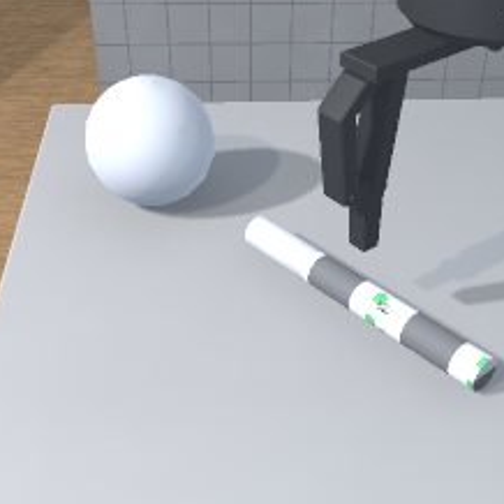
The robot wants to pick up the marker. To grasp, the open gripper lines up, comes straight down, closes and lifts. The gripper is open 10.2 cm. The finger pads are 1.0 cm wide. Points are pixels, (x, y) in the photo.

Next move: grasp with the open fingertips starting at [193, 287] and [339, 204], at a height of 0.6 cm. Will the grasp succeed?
Yes.
